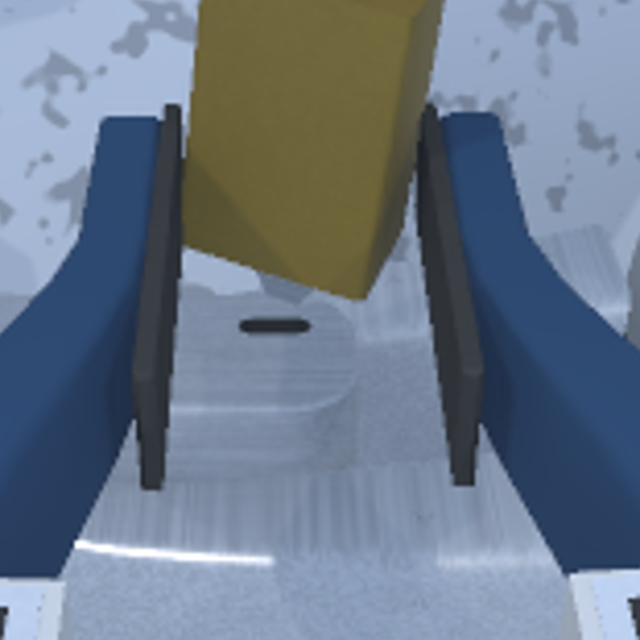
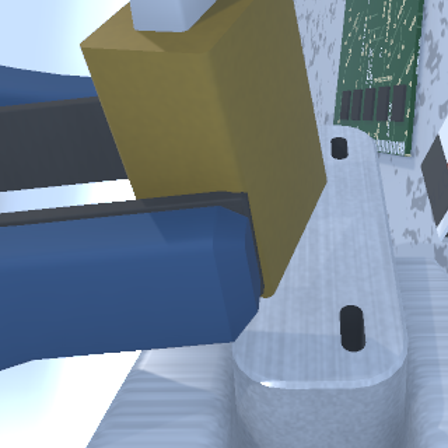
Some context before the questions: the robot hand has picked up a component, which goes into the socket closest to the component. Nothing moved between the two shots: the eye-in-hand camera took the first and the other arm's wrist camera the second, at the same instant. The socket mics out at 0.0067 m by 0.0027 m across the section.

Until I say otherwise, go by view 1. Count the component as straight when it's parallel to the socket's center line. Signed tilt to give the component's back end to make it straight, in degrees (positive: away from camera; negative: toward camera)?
+8°

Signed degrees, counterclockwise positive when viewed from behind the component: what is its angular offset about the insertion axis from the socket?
-20

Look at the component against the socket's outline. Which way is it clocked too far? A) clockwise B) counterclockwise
A

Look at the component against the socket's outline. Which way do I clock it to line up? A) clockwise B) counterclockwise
B

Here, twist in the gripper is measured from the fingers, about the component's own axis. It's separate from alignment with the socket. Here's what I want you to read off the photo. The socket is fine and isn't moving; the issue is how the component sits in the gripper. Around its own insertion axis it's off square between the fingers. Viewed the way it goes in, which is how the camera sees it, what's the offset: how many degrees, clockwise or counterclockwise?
21 degrees clockwise

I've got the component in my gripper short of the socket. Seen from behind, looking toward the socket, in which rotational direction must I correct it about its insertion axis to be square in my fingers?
Counter-clockwise

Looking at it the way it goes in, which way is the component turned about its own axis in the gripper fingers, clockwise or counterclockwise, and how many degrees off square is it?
21° clockwise

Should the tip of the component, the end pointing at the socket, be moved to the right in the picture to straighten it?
Yes

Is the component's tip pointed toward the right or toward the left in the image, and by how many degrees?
Toward the left, 7°

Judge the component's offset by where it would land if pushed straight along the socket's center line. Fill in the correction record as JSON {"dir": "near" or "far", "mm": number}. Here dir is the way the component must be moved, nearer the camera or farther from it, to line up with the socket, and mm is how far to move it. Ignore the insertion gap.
{"dir": "far", "mm": 9}

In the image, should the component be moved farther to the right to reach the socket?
No

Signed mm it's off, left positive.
-1 mm

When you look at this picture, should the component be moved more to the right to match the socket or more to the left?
left
